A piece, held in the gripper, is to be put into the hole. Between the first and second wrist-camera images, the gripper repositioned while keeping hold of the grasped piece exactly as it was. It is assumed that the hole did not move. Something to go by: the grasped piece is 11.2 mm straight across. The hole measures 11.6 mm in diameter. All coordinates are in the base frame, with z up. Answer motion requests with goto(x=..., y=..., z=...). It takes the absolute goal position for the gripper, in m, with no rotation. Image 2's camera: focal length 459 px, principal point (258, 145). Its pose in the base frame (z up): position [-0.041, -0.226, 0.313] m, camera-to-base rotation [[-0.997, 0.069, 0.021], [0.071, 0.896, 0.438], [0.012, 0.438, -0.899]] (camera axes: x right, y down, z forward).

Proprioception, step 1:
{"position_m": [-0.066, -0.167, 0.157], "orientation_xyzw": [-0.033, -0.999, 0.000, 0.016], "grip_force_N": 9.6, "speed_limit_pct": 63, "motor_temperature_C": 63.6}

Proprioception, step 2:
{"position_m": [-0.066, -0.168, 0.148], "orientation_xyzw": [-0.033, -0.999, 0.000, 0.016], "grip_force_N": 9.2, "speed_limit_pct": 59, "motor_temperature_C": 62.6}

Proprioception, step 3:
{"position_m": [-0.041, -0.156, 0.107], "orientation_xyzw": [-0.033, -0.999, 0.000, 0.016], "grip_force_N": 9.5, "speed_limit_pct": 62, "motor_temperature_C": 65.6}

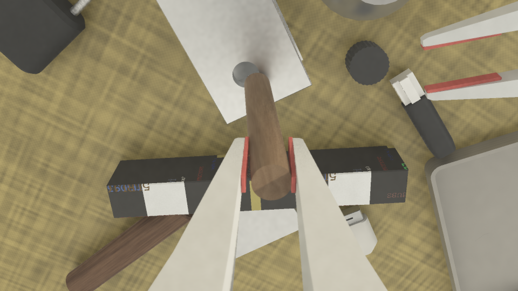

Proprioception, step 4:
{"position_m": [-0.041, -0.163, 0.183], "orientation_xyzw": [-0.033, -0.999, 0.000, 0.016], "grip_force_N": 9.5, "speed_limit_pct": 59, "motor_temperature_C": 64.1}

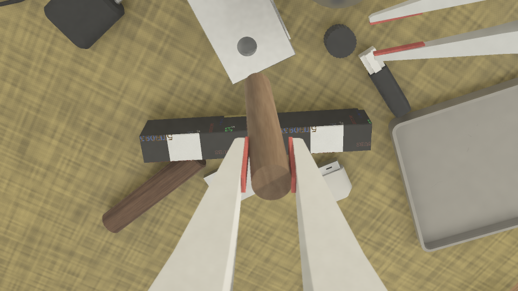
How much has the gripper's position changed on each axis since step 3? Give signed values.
[0.000, -0.007, 0.076]
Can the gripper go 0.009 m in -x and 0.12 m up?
goto(x=-0.050, y=-0.163, z=0.303)
